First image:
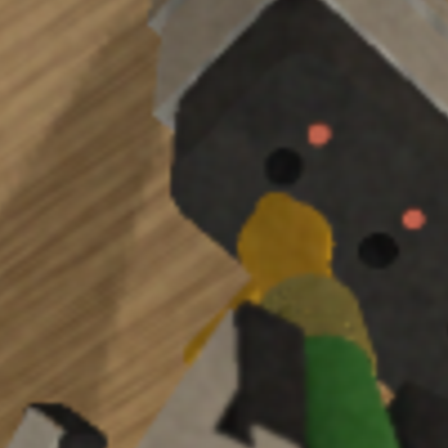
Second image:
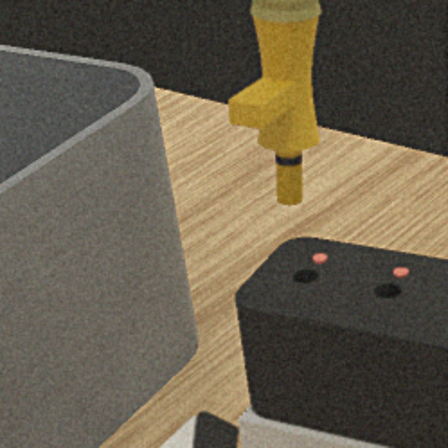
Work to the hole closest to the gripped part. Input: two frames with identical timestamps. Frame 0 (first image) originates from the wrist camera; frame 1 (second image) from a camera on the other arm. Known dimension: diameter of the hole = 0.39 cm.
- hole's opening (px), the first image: (283, 167)
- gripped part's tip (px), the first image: (275, 209)
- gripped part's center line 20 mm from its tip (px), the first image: (301, 303)
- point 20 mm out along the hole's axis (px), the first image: (288, 256)
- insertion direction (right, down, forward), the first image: [-0.03, -0.51, 0.86]
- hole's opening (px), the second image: (305, 276)
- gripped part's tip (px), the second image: (289, 200)
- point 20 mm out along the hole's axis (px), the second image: (292, 139)
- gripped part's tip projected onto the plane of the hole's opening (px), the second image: (297, 275)
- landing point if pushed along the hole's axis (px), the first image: (273, 161)

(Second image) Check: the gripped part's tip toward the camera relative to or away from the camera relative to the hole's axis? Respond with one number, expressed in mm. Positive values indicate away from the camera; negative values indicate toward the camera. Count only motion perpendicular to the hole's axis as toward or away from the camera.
0.4

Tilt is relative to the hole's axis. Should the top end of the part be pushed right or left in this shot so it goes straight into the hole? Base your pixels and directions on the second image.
Left.

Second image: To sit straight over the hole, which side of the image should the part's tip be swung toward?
Right

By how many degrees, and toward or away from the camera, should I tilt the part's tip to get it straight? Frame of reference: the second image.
3 degrees, away from the camera.

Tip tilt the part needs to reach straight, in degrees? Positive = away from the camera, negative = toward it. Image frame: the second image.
+3°

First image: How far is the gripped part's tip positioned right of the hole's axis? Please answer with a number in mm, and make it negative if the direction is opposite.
-0.9

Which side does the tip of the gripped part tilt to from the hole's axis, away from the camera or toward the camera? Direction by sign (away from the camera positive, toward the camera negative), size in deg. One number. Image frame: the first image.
1
